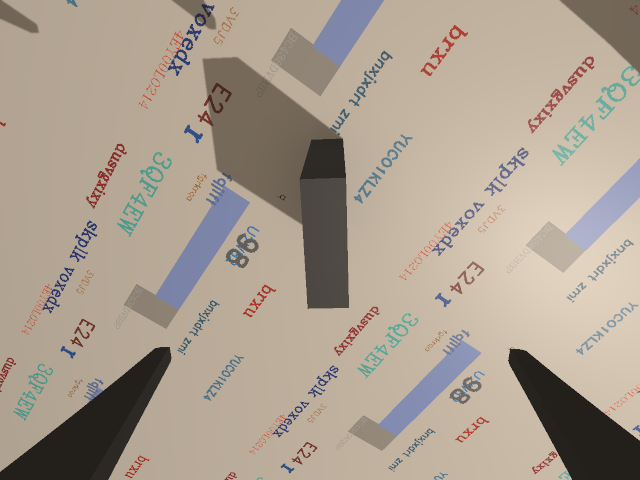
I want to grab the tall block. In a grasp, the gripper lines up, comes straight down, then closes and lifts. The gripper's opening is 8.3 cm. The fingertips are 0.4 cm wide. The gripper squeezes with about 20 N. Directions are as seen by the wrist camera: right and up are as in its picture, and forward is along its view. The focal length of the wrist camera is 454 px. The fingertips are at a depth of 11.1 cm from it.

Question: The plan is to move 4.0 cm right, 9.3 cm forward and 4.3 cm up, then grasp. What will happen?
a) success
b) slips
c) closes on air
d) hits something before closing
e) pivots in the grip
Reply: d
